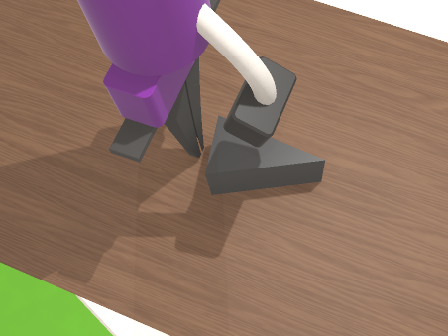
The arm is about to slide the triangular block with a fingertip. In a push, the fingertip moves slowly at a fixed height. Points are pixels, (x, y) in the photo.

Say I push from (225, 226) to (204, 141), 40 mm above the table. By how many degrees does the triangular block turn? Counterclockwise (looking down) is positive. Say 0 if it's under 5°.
-41

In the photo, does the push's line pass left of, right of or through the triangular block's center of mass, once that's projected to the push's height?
Left of it

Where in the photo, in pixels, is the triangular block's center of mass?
(250, 161)

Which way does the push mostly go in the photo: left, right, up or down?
up
